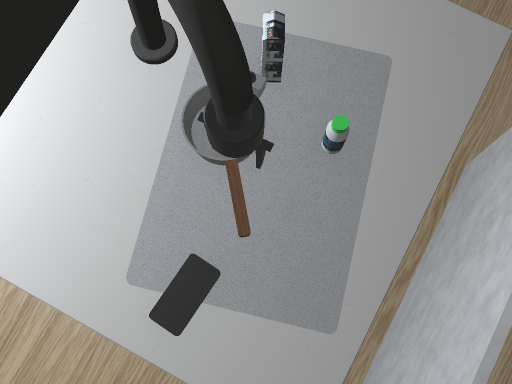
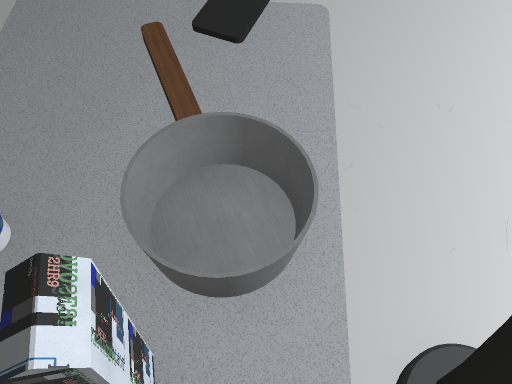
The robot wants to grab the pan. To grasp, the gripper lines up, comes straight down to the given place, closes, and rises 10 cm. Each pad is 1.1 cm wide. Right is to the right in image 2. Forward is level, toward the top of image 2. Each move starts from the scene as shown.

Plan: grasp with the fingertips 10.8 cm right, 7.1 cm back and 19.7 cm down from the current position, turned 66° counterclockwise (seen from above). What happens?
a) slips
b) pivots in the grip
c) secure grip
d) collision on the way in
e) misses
b

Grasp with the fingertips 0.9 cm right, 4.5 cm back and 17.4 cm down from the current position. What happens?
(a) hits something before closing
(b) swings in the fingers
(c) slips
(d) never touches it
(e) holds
b

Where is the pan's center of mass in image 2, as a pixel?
(218, 203)
